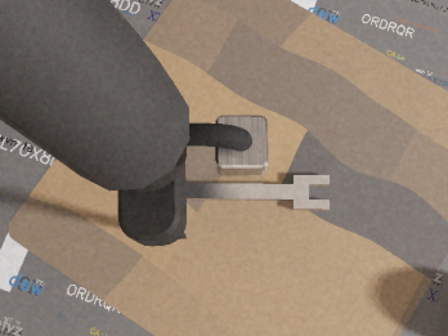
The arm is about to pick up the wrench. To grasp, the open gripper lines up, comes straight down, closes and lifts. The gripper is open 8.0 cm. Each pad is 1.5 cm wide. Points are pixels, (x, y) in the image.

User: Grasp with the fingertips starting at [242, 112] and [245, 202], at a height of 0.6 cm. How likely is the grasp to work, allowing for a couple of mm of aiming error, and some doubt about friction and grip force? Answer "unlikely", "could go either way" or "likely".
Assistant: could go either way
